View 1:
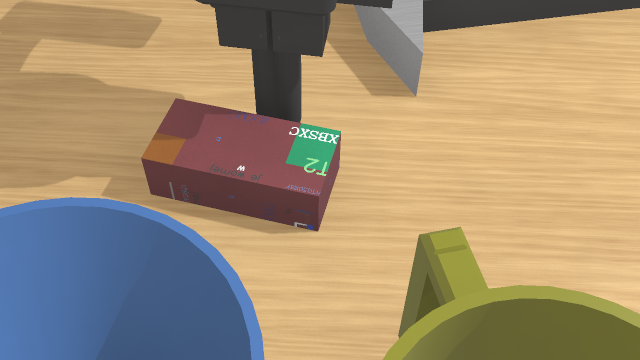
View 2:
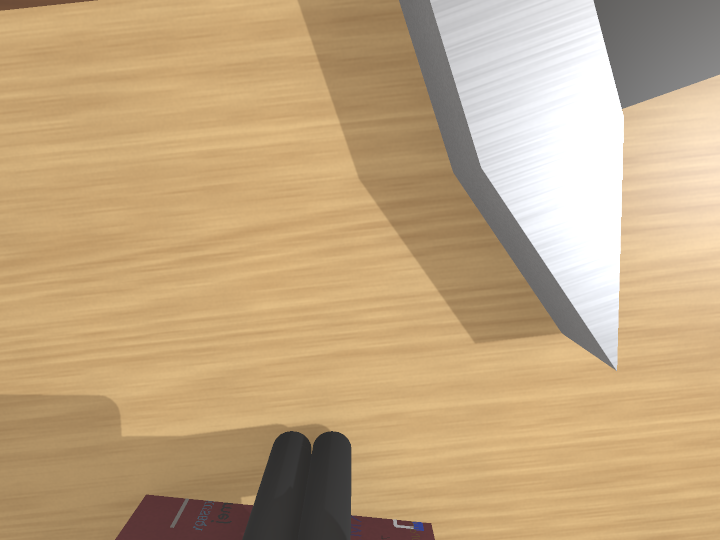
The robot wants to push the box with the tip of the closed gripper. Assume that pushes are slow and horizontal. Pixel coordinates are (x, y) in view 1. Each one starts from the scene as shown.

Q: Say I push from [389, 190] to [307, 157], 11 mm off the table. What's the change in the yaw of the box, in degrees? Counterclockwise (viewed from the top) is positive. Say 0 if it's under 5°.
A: 11

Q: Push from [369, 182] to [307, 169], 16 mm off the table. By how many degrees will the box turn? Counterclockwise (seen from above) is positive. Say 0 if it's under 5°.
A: 0

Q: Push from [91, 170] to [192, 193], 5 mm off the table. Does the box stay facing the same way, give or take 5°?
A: No

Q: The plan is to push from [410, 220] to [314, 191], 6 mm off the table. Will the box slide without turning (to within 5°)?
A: Yes

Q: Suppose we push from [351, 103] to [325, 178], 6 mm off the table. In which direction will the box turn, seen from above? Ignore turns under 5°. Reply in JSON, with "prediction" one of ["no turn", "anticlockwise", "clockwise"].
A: {"prediction": "clockwise"}

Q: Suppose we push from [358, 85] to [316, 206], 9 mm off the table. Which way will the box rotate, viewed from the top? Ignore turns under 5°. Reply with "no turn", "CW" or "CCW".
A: CW

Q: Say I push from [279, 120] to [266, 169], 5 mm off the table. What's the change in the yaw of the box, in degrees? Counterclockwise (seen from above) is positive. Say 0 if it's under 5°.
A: -13
